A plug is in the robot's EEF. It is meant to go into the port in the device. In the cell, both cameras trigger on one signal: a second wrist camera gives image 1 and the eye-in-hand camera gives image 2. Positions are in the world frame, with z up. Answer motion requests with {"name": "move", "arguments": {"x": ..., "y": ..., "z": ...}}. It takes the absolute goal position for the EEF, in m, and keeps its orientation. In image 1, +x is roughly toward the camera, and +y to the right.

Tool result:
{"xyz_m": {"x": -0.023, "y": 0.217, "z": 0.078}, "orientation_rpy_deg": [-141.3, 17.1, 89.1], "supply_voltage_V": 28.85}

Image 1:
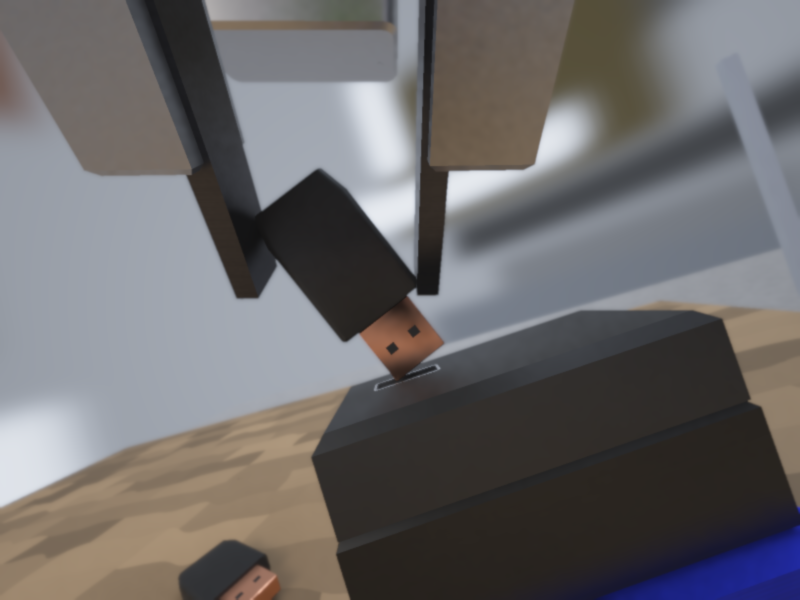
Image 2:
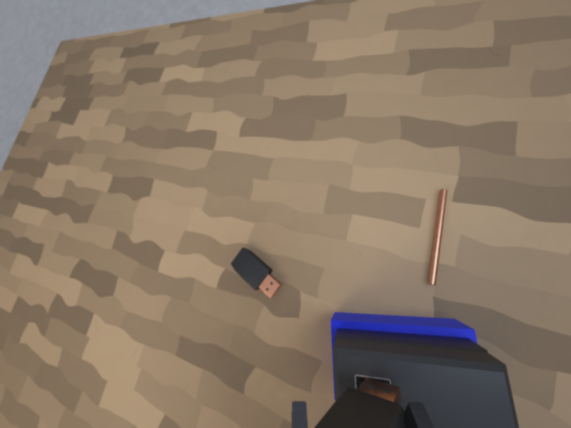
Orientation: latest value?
[-141.3, 17.1, 89.1]

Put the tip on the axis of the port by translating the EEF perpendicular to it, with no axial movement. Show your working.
Now at {"x": -0.023, "y": 0.217, "z": 0.078}
Move by {"x": 0.000, "y": -0.004, "z": 0.000}
x: -0.023 + 0.000 = -0.023
y: 0.217 - 0.004 = 0.213
z: 0.078 + 0.000 = 0.078
So: {"name": "move", "arguments": {"x": -0.023, "y": 0.213, "z": 0.078}}
